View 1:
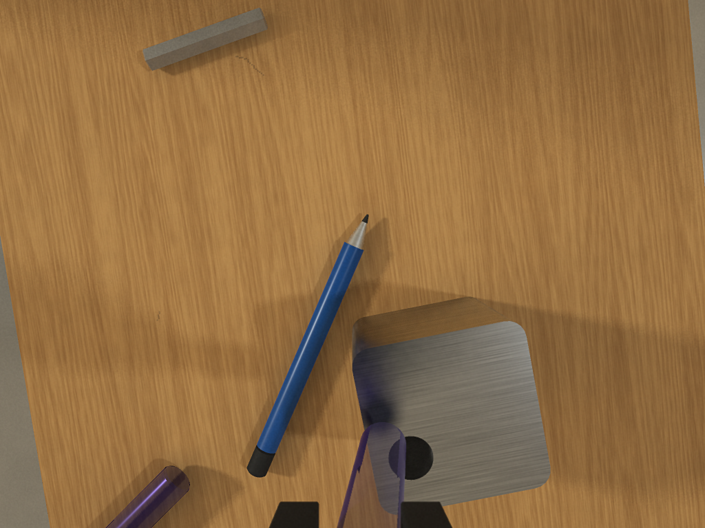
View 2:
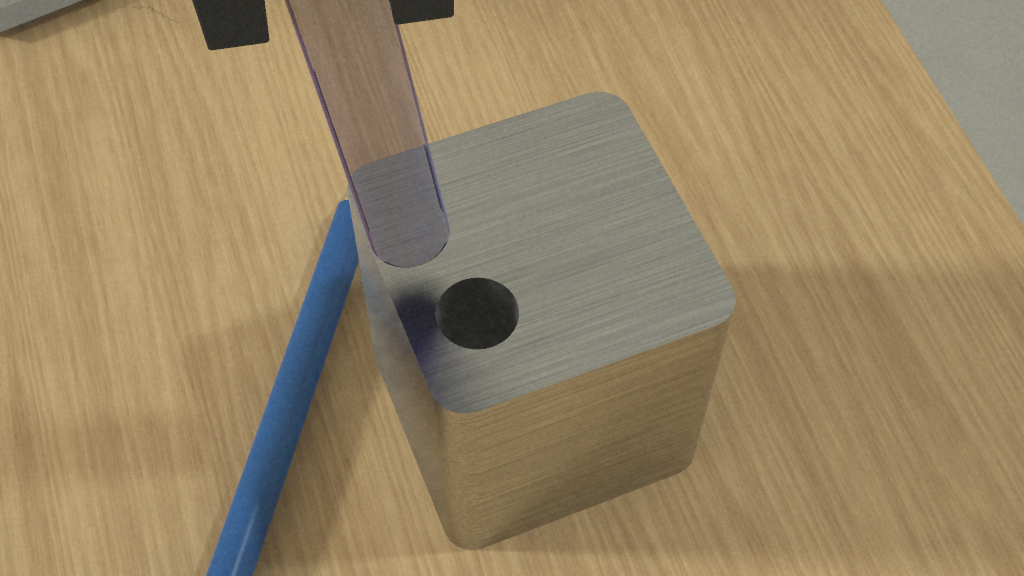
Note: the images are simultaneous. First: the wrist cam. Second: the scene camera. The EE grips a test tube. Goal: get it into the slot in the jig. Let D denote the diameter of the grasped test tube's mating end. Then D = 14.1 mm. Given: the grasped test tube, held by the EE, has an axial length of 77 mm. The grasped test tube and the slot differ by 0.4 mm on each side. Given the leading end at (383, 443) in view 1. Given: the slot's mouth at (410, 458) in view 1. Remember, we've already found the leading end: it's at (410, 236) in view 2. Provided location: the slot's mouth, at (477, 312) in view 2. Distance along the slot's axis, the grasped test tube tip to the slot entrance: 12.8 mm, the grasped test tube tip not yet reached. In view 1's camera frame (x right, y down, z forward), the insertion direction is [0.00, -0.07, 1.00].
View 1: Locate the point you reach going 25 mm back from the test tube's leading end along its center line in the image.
(378, 477)

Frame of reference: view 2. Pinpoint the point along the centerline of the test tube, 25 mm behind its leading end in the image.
(383, 148)

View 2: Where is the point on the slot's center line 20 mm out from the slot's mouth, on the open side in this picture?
(475, 251)

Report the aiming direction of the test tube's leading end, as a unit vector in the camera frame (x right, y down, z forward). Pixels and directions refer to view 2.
[0.11, 0.52, 0.85]

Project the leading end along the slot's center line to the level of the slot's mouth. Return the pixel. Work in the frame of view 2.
(414, 275)

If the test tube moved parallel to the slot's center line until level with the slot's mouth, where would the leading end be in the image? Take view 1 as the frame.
(381, 429)

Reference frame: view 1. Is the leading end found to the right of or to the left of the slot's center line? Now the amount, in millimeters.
8 mm left

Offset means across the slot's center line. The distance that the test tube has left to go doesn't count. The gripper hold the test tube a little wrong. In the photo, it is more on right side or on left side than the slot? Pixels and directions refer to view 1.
Left side

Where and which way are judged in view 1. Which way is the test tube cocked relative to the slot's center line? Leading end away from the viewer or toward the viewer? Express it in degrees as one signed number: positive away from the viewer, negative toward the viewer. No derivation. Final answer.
2

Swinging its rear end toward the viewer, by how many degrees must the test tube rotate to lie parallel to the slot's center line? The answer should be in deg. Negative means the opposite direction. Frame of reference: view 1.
-2

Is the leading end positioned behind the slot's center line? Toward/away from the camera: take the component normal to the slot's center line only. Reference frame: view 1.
No

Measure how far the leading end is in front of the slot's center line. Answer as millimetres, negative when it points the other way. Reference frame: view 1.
12

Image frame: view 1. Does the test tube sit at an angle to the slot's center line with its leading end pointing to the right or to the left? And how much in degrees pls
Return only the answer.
6 degrees right

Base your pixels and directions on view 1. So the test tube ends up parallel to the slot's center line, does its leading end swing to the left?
Yes

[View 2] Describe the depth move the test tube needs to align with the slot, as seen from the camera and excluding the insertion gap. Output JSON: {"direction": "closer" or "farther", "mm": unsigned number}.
{"direction": "closer", "mm": 9}

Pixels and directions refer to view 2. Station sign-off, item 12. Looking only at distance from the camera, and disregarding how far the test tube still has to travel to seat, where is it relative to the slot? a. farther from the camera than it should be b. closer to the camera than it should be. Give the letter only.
a
